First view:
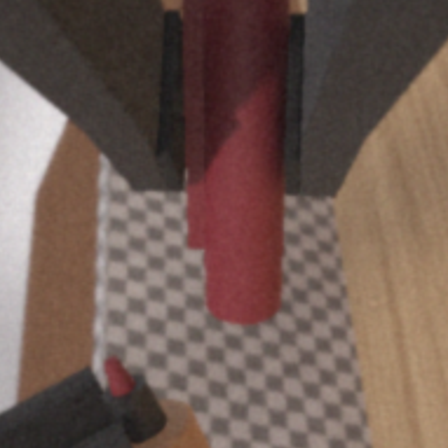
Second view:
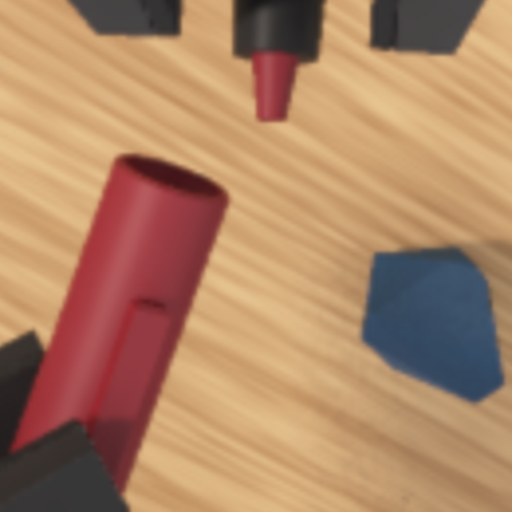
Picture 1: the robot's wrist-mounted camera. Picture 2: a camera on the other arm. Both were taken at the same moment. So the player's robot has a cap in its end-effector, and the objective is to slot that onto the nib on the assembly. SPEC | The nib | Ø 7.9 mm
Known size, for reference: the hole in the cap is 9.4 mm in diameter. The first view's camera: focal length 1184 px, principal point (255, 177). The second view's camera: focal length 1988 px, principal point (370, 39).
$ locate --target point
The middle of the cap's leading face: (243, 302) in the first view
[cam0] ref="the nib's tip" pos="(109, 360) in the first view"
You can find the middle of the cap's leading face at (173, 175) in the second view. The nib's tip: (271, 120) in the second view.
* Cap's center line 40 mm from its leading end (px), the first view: (245, 54)
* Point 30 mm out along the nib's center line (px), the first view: (24, 189)
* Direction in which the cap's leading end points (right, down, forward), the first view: [-0.01, 0.85, 0.52]
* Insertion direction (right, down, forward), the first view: [0.36, 0.87, 0.34]
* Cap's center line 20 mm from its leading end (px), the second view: (101, 377)
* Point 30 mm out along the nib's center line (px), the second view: (245, 501)
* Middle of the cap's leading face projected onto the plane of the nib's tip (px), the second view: (175, 146)
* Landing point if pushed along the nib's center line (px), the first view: (250, 317)
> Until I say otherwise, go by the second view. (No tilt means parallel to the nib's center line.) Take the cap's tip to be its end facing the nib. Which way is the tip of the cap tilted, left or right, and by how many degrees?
Right, 15.3 degrees
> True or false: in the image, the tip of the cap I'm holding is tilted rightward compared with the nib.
True
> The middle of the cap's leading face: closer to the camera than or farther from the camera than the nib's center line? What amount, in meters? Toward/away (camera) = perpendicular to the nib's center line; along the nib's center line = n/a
Farther, 0.0213 m
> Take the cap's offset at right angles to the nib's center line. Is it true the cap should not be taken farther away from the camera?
Yes
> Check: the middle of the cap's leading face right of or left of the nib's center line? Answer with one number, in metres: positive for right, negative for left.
-0.0080
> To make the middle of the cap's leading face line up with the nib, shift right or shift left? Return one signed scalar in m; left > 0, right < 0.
-0.0080
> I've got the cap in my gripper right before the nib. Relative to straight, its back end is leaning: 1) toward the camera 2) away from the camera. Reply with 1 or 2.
2
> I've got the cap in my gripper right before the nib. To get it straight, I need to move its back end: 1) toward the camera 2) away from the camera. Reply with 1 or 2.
1
